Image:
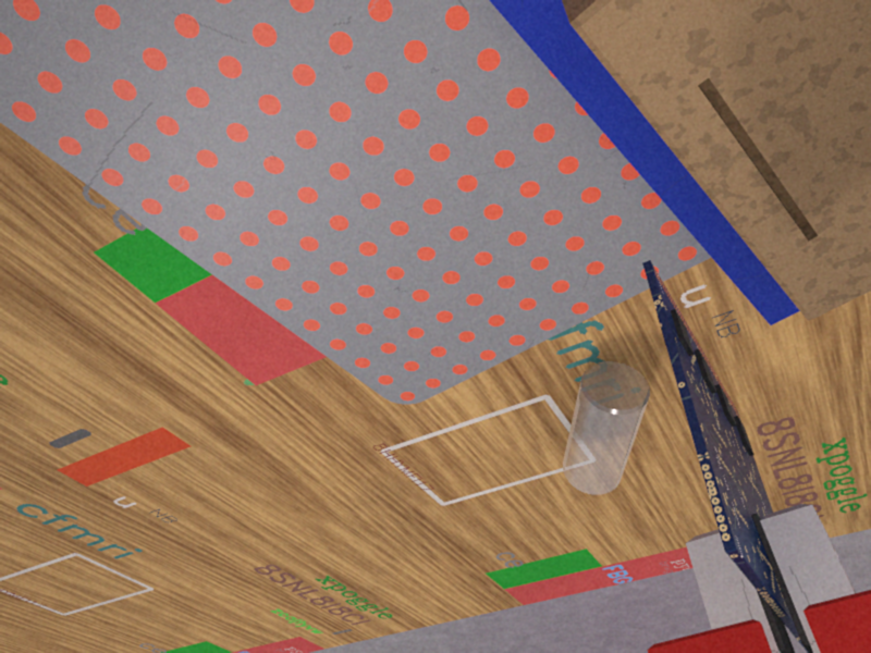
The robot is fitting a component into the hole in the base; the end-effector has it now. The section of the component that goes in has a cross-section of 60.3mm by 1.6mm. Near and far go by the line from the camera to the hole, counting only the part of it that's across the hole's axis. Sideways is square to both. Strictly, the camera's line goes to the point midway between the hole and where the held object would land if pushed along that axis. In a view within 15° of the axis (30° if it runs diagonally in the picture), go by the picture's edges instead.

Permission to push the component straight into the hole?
No. Roll the component 10° counterclockwise, as seen from its tail end. Move the component 29.8 mm right and 4.5 mm toward the camera. Then push it straight in.
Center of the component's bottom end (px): (695, 344)
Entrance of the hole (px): (763, 167)
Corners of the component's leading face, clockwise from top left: (644, 265), (651, 262), (736, 407), (729, 409)
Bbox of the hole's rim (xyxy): [697, 77, 818, 241]
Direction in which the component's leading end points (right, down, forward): [0.01, -0.73, 0.68]

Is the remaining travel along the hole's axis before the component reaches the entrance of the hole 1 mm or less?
No
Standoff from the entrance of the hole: 40.0 mm
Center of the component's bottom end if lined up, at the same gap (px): (830, 276)
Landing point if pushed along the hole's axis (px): (654, 234)
